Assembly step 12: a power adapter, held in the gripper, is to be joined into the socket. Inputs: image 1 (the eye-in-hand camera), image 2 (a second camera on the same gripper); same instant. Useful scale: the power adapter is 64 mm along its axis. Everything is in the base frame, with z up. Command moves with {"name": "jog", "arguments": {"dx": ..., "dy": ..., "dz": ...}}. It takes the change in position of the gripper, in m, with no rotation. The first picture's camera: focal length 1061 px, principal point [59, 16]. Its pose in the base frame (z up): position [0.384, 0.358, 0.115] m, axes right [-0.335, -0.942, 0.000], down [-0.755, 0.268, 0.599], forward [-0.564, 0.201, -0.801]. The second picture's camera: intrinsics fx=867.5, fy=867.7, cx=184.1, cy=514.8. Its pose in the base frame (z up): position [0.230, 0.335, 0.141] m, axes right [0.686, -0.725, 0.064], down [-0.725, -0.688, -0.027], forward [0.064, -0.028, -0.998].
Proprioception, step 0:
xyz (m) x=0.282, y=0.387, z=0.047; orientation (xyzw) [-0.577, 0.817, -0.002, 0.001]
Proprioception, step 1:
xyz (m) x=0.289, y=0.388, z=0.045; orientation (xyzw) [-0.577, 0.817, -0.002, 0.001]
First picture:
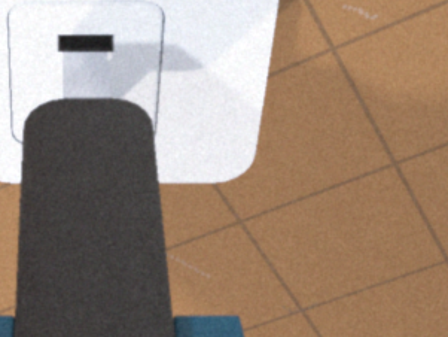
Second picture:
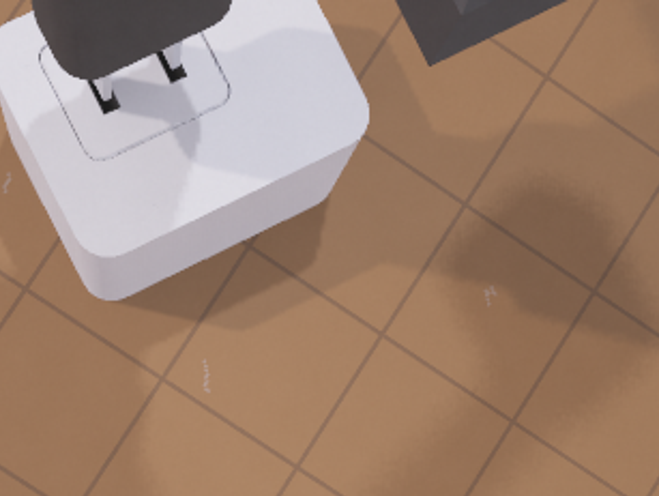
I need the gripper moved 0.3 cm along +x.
{"name": "jog", "arguments": {"dx": 0.003, "dy": 0.000, "dz": 0.000}}
